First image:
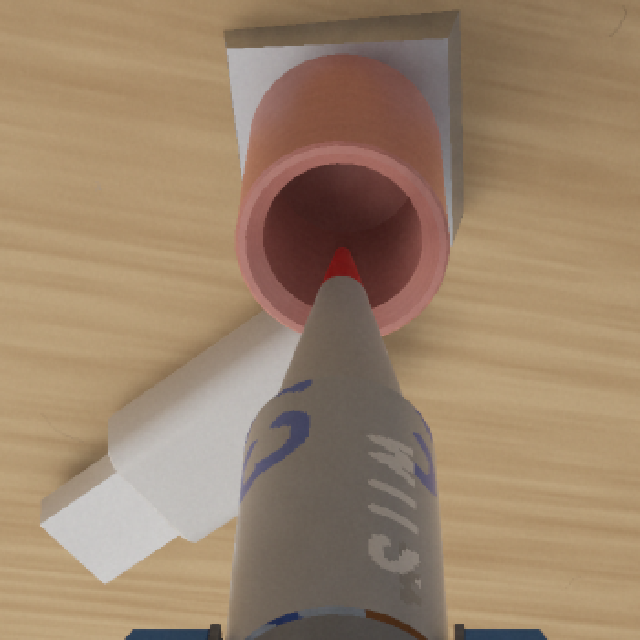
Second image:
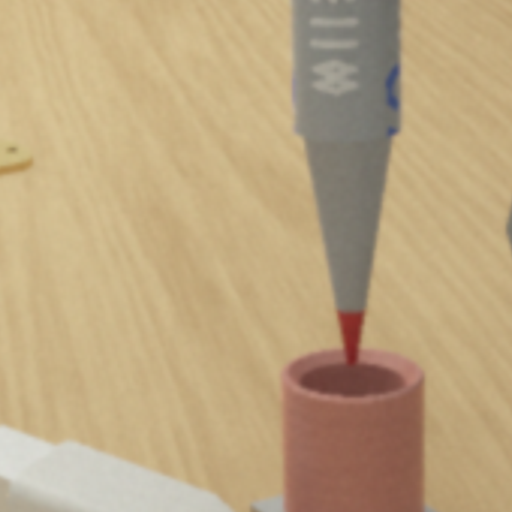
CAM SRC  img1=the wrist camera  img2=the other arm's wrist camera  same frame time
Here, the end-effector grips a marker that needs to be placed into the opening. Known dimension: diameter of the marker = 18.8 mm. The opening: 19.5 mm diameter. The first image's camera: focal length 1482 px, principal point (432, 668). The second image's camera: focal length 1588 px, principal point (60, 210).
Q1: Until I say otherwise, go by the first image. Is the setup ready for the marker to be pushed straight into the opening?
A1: Yes. It's lined up and straight, so push it straight in.
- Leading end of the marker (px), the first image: (342, 254)
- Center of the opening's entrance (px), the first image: (342, 248)
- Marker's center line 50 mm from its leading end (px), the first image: (339, 495)
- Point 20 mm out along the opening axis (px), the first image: (341, 329)
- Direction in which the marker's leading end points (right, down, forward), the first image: [-0.04, -0.67, 0.74]
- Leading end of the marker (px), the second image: (352, 363)
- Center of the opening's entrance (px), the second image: (352, 372)
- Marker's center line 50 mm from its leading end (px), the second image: (347, 94)
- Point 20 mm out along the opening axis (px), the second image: (350, 268)
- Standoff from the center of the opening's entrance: 2 mm
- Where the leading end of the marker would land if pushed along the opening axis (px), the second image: (352, 372)
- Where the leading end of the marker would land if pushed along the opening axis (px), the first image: (342, 248)
